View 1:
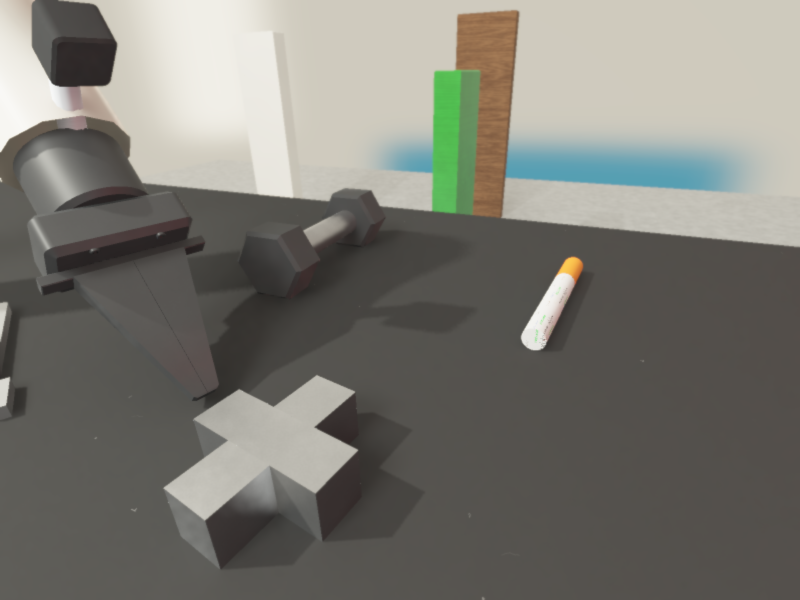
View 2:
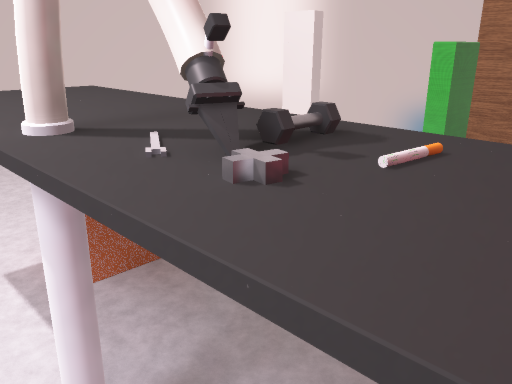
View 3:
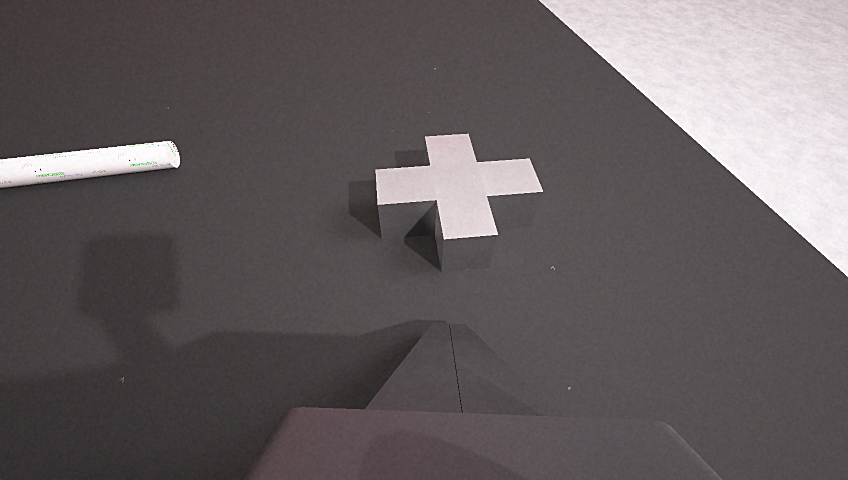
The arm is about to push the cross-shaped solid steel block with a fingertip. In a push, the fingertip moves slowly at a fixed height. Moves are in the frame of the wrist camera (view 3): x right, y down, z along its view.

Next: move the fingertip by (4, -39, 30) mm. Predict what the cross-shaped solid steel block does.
It slides along with almost no turn.
